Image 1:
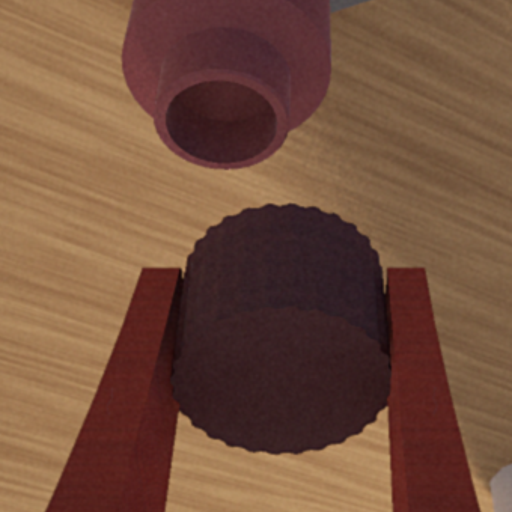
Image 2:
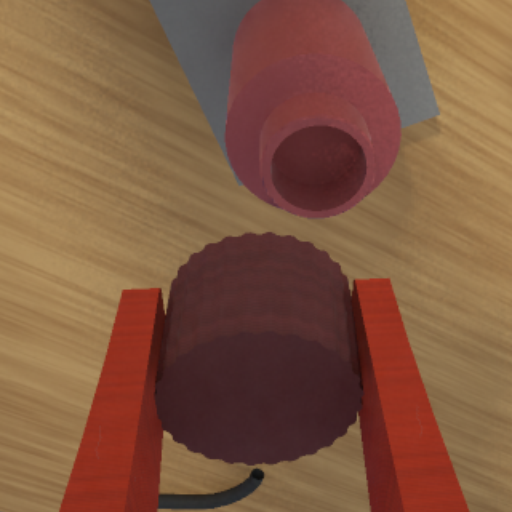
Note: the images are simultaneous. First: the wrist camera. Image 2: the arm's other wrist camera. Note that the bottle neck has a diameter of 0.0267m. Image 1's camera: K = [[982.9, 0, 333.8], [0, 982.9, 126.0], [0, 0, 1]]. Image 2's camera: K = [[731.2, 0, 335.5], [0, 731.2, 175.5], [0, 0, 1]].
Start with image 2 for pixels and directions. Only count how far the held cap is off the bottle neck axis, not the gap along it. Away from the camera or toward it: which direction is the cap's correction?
Toward the camera.
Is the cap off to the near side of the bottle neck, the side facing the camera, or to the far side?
far
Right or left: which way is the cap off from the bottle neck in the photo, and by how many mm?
Left, 13.5 mm
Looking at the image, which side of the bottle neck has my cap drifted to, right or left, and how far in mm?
Left, 13.5 mm
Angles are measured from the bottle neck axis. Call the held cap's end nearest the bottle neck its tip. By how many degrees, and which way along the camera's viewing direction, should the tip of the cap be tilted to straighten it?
7° away from the camera
